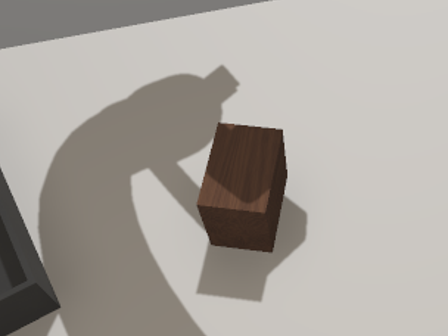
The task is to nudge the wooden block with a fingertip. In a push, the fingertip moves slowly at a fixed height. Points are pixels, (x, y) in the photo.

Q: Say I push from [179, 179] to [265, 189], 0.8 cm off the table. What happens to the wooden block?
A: It slides, and turns clockwise by about 45° (seen from above).
